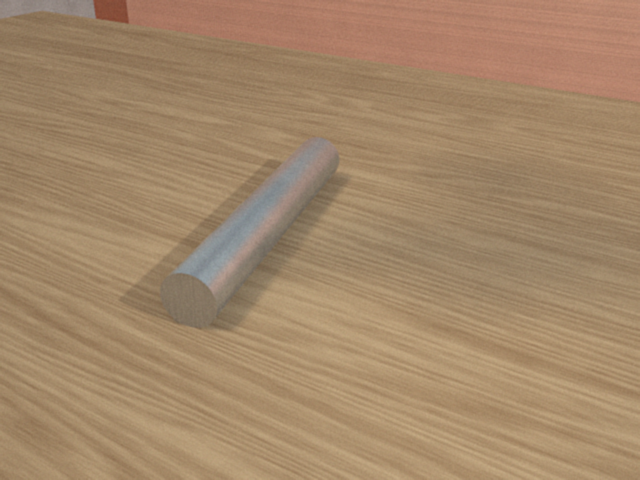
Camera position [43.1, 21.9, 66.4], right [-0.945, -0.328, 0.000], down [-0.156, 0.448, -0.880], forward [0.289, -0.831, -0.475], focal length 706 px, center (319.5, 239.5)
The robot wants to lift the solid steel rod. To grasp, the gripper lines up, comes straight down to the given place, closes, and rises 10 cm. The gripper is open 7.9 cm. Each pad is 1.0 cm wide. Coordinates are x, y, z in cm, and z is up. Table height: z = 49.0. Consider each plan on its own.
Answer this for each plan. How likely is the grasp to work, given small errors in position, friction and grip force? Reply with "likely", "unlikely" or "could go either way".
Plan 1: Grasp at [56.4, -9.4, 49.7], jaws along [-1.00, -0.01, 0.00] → likely
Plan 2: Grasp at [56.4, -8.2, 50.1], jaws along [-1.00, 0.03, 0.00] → likely
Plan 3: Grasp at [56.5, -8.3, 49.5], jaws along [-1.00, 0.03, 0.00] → likely
